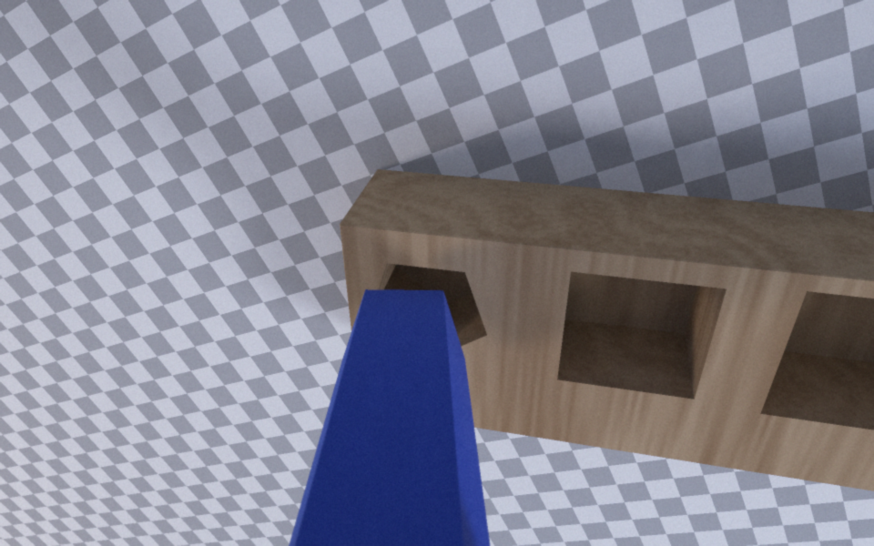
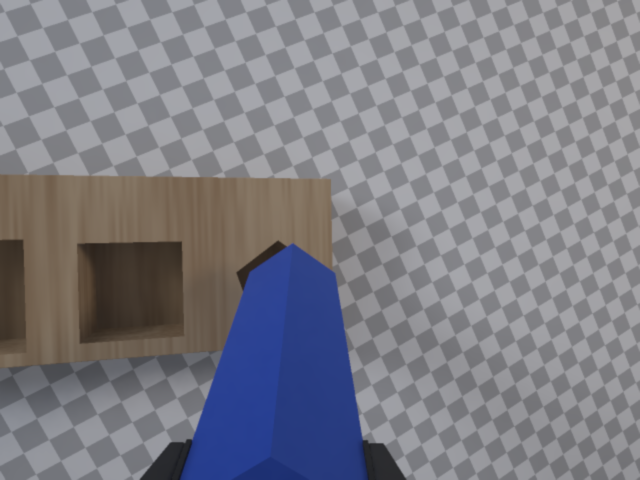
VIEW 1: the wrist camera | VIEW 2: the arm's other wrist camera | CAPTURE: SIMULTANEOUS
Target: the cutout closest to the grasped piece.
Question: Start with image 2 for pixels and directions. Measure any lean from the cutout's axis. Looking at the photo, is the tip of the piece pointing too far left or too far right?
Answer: It's pointing too far right.

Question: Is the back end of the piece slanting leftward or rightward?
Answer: It slants leftward.

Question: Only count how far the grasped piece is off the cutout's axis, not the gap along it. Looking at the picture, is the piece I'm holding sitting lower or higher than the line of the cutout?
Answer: higher

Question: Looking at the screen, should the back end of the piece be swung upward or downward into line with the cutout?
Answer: upward

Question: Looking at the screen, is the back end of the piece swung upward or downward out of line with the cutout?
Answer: downward

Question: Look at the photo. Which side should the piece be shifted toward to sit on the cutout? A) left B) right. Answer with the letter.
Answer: A

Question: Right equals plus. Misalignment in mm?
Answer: 3.8 mm

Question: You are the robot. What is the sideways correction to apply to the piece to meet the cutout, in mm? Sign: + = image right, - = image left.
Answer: -3.8 mm
